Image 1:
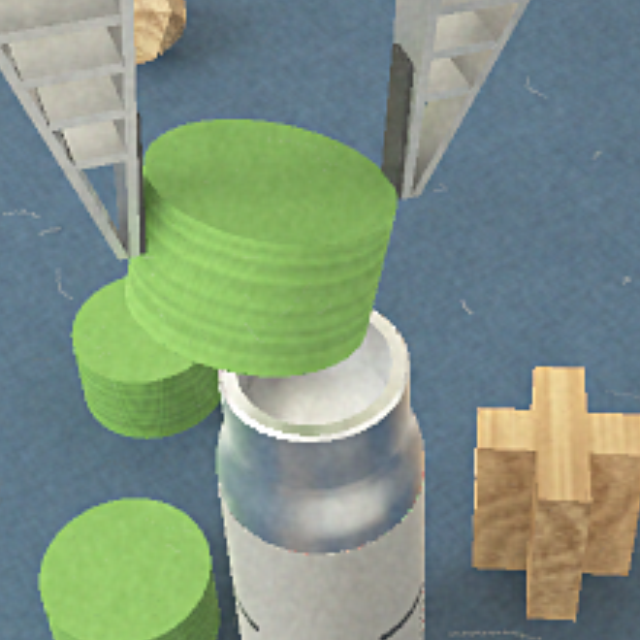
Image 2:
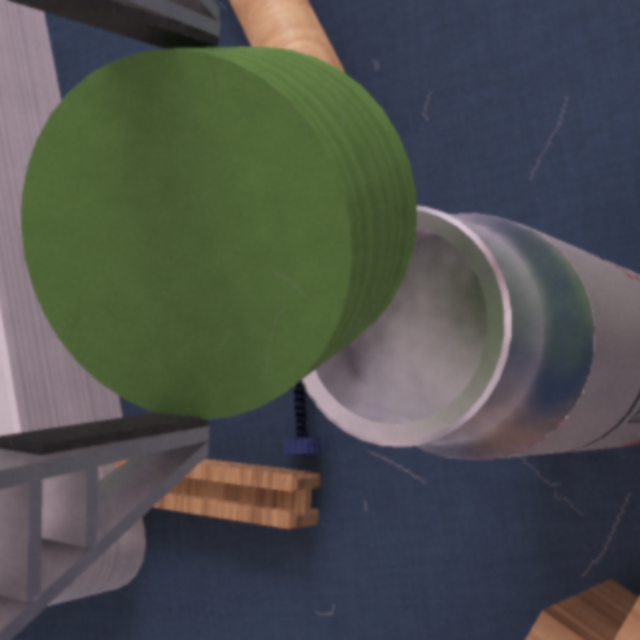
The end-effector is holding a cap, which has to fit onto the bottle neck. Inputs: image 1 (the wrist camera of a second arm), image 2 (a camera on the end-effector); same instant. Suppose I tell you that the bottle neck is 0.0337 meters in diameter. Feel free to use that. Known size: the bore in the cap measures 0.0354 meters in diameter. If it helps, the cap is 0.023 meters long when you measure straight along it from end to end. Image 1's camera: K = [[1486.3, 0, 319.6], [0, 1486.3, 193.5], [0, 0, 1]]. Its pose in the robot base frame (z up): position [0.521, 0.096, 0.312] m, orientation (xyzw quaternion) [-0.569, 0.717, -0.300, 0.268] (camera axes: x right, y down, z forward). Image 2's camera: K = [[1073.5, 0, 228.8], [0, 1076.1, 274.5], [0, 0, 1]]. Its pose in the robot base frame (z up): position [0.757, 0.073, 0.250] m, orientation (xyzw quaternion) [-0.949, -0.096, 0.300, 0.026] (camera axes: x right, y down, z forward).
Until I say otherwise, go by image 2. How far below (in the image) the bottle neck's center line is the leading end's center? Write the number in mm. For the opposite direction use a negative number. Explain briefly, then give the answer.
Leading end at (263,208), bottle neck at (392,323)
Gap along the axis ≈ 25.7 mm
Pushed straight on, it lands at (360,236)
Its miss has a component of 77.7 px up in the image
Scale that way ≈ 7.12 px/mm
Offset = 77.7 / 7.12 = 10.9 mm
So: -10.9

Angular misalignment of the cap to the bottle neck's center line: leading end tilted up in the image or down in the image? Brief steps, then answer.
Leading end at (263,208)
20 mm back along its center line: (187,235)
If it were straight, that would be at (163,179)
The difference has a component of 49.6 px down in the image
At about 9.35 px/mm, that's 49.6 / 9.35 = 5.3 mm
Its back end leans asin(5.3 / 20) = 15° that way, so its leading end points up in the image
So: up

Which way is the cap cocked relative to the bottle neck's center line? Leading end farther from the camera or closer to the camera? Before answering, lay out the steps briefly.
Leading end at (263,208)
20 mm back along its center line: (187,235)
If it were straight, that would be at (163,179)
The difference has a component of 29.1 px closer to the camera
At about 7.3 px/mm, that's 29.1 / 7.3 = 4.0 mm
Its back end leans asin(4.0 / 20) = 12° that way, so its leading end points farther from the camera
So: farther

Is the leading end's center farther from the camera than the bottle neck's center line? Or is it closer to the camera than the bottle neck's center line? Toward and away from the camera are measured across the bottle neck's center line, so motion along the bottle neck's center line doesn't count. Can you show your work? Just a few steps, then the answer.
Image 2: leading end at (263,208), bottle neck at (392,323)
Image 1: leading end at (247,304), bottle neck at (313,362)
Let g be the gap along the axis, d the offset away from image 2's camera, and s the offset downward in image 2
s ≈ -10.9 mm
In image 2 it looks 17.6 mm out along the axis: 0.44 g + 0.9 d + 0.07 s = 17.6
In image 1 it looks 9.9 mm out along the axis: 0.66 g - 0.75 d + 0.09 s = 9.9
Solving: g = 25.5 mm, d = 7.9 mm
So: farther
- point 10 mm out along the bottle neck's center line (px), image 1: (310,324)
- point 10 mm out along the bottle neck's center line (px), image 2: (358,318)
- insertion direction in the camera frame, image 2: [0.56, 0.11, 0.82]
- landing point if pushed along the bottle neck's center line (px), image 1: (259,407)

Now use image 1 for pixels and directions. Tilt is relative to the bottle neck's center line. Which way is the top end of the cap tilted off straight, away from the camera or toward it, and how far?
Away from the camera, 13 degrees
